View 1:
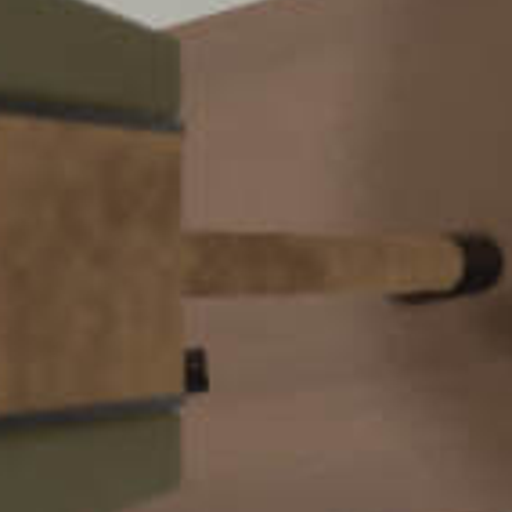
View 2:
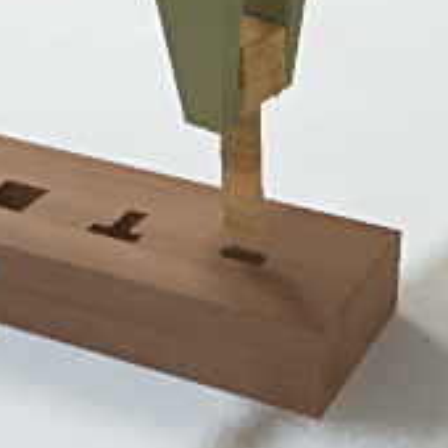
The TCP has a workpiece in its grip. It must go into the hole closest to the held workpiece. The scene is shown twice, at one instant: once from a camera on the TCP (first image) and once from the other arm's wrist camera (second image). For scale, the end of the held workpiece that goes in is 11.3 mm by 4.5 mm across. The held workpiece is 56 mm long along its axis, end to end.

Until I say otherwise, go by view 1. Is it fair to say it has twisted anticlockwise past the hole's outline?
No
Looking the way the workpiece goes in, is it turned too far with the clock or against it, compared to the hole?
With it
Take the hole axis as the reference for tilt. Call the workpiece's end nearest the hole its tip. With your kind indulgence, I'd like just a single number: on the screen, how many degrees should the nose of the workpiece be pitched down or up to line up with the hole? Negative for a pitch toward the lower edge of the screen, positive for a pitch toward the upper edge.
-4°
